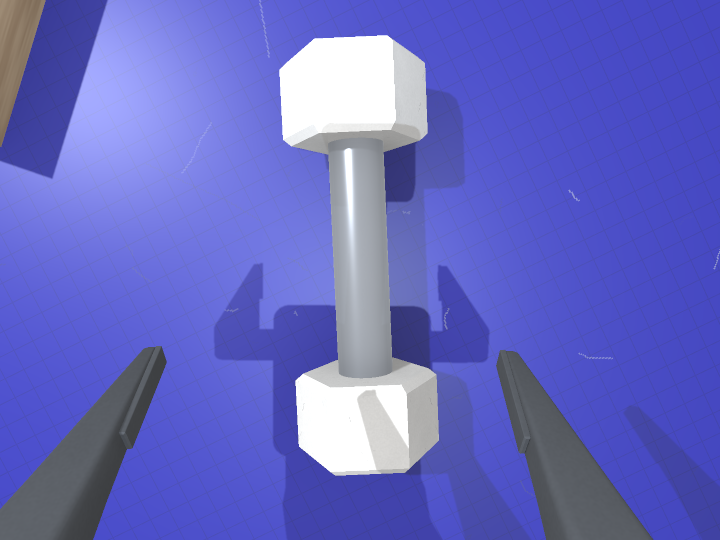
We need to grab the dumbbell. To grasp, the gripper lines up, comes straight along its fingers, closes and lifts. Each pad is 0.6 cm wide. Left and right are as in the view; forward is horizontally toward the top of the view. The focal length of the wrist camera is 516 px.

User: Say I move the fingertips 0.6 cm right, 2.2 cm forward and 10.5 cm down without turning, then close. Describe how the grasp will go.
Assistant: It's held firmly, and lifts cleanly.

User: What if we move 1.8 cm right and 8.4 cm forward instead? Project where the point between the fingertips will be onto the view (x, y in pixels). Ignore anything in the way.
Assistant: [406, 2]

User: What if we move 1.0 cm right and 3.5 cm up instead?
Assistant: [376, 399]

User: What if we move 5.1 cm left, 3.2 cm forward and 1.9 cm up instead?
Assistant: [76, 219]

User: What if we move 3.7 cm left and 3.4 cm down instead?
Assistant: [216, 331]

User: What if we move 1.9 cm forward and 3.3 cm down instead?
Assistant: [337, 270]

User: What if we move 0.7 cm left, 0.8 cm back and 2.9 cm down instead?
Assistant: [313, 360]

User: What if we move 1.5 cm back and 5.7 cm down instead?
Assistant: [340, 361]
